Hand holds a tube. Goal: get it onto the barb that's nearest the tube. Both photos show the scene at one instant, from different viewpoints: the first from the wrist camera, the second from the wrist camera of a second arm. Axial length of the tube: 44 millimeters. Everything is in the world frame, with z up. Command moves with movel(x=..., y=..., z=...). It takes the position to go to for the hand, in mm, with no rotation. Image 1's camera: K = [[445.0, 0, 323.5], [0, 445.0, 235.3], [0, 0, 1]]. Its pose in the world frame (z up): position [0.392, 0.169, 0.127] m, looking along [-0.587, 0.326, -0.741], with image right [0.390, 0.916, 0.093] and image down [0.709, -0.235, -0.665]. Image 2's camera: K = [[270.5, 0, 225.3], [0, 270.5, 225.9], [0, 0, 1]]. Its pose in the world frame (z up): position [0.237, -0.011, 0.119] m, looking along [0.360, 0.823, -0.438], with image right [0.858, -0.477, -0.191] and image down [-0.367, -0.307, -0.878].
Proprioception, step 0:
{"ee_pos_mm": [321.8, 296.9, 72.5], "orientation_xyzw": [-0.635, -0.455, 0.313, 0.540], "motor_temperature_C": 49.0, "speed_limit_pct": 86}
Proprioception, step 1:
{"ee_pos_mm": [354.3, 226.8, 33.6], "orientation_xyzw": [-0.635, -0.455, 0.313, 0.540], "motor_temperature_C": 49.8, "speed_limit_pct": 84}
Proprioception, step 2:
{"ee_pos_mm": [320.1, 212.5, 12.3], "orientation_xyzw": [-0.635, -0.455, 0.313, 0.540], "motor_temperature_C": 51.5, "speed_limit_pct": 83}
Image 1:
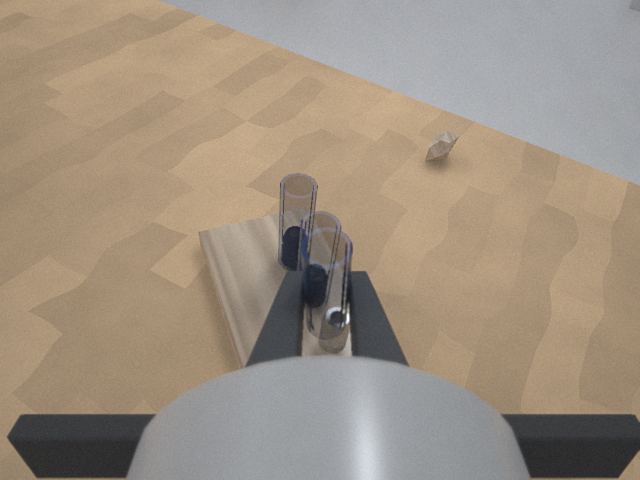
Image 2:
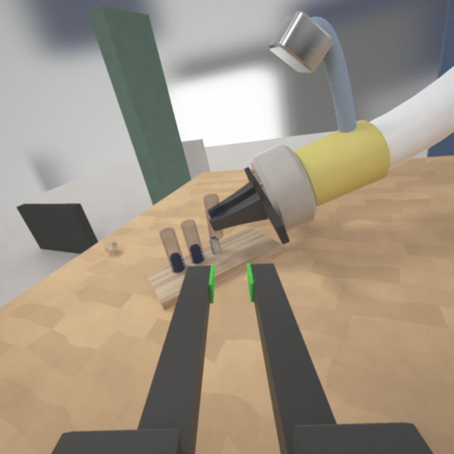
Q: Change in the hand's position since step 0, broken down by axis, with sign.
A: [-1.7, -84.4, -60.2]

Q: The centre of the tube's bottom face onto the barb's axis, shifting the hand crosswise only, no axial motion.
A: movel(x=318.2, y=218.1, z=12.3)

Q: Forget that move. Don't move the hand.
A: movel(x=320.1, y=212.5, z=12.3)
